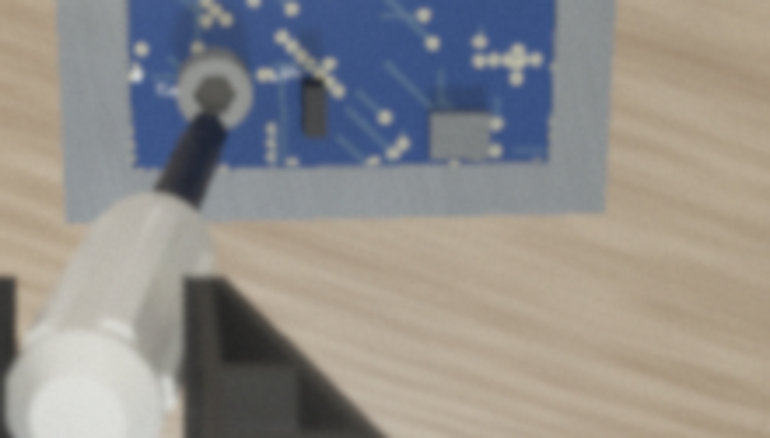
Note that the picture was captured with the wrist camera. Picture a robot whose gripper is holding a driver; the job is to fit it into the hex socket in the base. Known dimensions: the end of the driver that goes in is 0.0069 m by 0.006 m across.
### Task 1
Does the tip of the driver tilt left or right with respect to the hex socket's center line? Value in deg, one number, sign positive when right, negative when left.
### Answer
6.8

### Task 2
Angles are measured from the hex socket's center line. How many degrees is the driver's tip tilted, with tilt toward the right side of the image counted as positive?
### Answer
6.8°
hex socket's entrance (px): (214,94)
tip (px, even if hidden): (207,131)
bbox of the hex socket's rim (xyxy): [193, 75, 235, 113]
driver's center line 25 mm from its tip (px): (188,173)

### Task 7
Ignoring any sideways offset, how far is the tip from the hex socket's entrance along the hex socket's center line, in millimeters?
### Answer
Unclear when looking along the axis: probably 22 to 51 mm. A side view would settle it.
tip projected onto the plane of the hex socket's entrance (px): (205,91)
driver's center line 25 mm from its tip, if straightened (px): (209,173)
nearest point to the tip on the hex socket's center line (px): (218,135)
